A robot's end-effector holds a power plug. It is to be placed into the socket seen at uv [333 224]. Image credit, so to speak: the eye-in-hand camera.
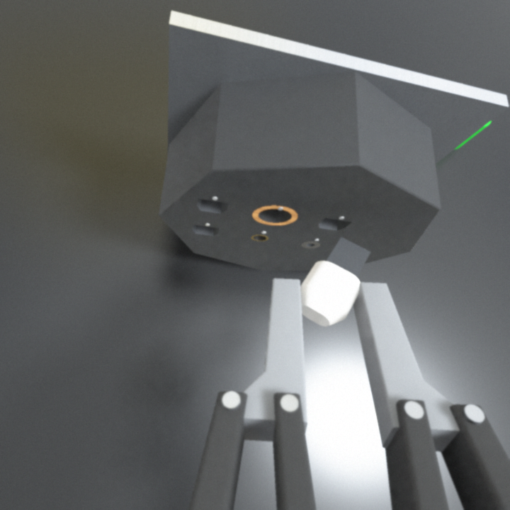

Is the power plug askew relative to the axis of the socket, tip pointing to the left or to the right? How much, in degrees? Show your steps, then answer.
Tip at [352, 251]
30 mm back along its center line: [319, 307]
If it were straight, that would be at [355, 326]
The difference has a component of 35.0 px to the left
At about 2.78 px/mm, that's 35.0 / 2.78 = 12.6 mm
Its tail end leans asin(12.6 / 30) = 25° that way, so its tip points to the right
Final answer: Right, 25 degrees

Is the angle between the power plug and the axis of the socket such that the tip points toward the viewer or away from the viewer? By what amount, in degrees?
Away, 23 degrees

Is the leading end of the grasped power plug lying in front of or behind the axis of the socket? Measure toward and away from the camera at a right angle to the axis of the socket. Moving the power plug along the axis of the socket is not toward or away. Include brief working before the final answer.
Tip at [352, 251], socket at [333, 224]
Gap along the axis ≈ 18.7 mm
Pushed straight in, it lands at [350, 209]
Its miss has a component of 14.0 px toward the viewer
Scale that way ≈ 0.96 px/mm
Offset = 14.0 / 0.96 = 14.6 mm
Final answer: In front

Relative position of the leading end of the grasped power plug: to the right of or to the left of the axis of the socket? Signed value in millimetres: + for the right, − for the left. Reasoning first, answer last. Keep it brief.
Tip at [352, 251], socket at [333, 224]
Gap along the axis ≈ 18.7 mm
Pushed straight in, it lands at [350, 209]
Its miss has a component of 17.6 px to the right
Scale that way ≈ 2.34 px/mm
Offset = 17.6 / 2.34 = 7.5 mm
Final answer: 7.5

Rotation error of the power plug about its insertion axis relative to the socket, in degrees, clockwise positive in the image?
-14

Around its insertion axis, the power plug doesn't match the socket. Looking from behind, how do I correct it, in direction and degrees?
Clockwise by 14°

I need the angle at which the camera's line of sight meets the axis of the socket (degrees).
66 degrees

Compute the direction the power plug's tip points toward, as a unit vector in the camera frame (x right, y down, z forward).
[0.53, -0.68, 0.50]
